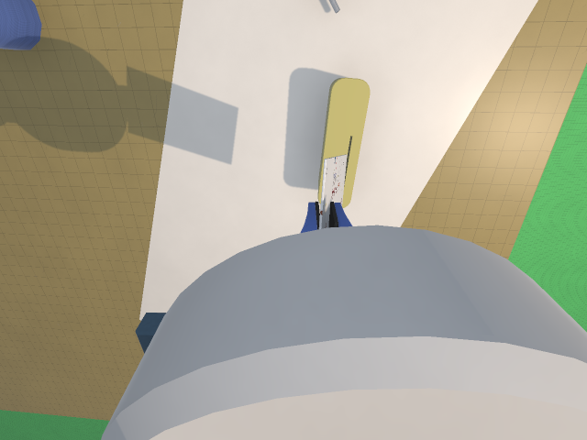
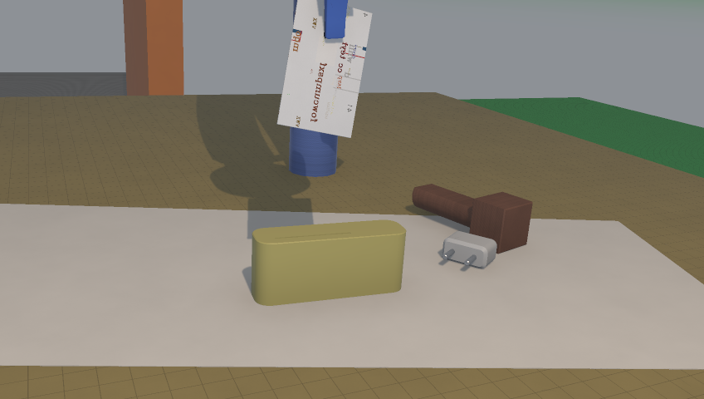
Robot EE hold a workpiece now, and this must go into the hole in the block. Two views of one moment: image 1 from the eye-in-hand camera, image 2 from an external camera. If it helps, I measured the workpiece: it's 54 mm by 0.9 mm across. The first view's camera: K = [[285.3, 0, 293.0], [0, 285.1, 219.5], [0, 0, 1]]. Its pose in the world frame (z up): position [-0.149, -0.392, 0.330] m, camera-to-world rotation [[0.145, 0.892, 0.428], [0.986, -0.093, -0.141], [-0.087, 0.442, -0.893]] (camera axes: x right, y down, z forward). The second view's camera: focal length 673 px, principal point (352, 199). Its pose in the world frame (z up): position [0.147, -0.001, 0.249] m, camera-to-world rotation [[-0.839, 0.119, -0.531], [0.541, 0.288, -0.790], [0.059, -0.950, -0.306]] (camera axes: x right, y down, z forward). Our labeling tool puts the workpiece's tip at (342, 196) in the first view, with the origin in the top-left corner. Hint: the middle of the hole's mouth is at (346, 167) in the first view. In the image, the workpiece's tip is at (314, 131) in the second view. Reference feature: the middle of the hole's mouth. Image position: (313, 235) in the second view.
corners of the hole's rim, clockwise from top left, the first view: (350, 136), (352, 136), (342, 195), (340, 195)
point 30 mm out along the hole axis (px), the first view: (349, 178)
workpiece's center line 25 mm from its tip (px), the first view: (338, 203)
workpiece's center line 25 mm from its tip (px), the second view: (320, 94)
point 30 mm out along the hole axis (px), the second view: (315, 194)
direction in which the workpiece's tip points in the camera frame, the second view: [-0.17, 0.98, 0.06]
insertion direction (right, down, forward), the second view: [-0.06, 0.95, 0.31]
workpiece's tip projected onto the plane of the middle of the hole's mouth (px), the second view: (310, 231)
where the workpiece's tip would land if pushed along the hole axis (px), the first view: (337, 166)
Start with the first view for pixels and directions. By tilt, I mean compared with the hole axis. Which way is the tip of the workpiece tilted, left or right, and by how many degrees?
Right, 6 degrees
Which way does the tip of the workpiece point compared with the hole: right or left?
Right
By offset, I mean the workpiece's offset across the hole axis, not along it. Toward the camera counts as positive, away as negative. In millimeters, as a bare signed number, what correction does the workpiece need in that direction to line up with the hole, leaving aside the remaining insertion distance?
-3.2
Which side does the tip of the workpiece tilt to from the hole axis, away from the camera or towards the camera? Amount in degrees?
14° away
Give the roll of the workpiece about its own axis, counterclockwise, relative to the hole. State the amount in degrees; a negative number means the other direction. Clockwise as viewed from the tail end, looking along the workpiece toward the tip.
3
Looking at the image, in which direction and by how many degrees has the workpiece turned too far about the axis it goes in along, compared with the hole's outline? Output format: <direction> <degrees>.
counterclockwise 3
